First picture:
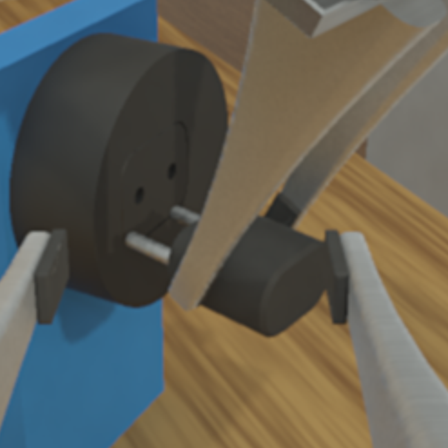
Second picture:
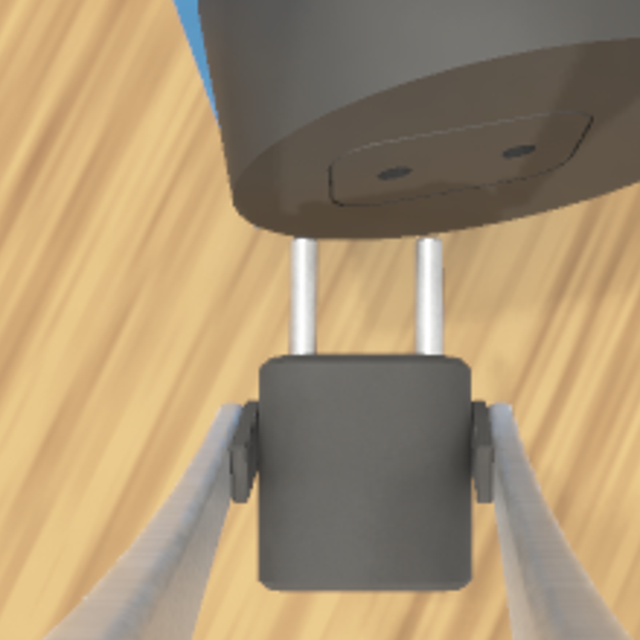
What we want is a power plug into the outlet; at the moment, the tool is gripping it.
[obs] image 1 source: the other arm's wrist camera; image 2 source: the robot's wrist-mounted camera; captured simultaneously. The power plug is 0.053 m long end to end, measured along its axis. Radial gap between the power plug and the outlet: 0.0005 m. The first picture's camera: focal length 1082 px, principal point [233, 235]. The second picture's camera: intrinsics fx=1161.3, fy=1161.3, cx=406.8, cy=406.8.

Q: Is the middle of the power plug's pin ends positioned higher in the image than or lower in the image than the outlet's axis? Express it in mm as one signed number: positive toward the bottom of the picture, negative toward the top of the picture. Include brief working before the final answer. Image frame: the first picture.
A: Tip at [152, 225], outlet at [156, 183]
Gap along the axis ≈ 7.8 mm
Pushed straight in, it lands at [129, 219]
Its miss has a component of 41.4 px toward the bottom of the picture
Scale that way ≈ 3.35 px/mm
Offset = 41.4 / 3.35 = 12.4 mm
Answer: 12.4
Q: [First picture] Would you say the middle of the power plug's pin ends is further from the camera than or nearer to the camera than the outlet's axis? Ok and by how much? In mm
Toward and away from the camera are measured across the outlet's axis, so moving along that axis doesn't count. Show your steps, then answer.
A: The first picture: tip at [152, 225], outlet at [156, 183]
The second picture: tip at [366, 239], outlet at [456, 162]
Let g be the gap along the axis, d the offset away from the first picture's camera, and s the offset downward in the first picture
s ≈ 12.4 mm
In the first picture it looks 1.9 mm out along the axis: 0.88 g + 0.47 d - 0.01 s = 1.9
In the second picture it looks -15.8 mm across the axis (right is positive): 0.77 d - 0.64 s = -15.8
Solving: g = 7.8 mm, d = -10.2 mm
Answer: nearer, 10.2 mm
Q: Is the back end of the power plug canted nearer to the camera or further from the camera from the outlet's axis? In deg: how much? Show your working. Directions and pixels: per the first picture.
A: If it were straight, the power plug would be seen about 63° from end-on
It's seen about 54° from end-on
Its back end leans 63 - 54 = 9° nearer to the camera, so its tip points further from the camera
Answer: nearer, 9 degrees
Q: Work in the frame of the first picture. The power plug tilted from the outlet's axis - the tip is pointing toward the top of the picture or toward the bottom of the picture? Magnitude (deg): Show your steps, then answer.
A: Tip at [152, 225]
50 mm back along its center line: [291, 287]
If it were straight, that would be at [309, 268]
The difference has a component of 21.9 px toward the bottom of the picture
At about 3.7 px/mm, that's 21.9 / 3.7 = 5.9 mm
Its back end leans asin(5.9 / 50) = 7° that way, so its tip points toward the top of the picture
Answer: up, 7 degrees
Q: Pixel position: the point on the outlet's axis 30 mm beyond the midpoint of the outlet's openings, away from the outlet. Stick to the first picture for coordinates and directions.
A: [244, 205]
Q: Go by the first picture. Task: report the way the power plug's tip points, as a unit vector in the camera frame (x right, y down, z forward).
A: [-0.78, -0.34, 0.52]
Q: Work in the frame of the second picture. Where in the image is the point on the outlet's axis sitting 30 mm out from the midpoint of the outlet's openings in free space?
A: [496, 357]
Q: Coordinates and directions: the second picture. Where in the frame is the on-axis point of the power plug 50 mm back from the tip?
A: [365, 569]
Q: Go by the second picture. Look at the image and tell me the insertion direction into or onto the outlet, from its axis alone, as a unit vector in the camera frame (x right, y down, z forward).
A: [-0.19, -0.98, 0.09]
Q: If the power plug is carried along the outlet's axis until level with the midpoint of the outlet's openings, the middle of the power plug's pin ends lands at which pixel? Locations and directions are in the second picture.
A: [356, 190]
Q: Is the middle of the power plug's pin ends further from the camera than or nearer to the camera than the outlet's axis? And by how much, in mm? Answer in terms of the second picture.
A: further, 3.7 mm
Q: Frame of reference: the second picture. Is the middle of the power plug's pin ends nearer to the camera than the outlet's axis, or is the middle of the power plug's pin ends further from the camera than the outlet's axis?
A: further
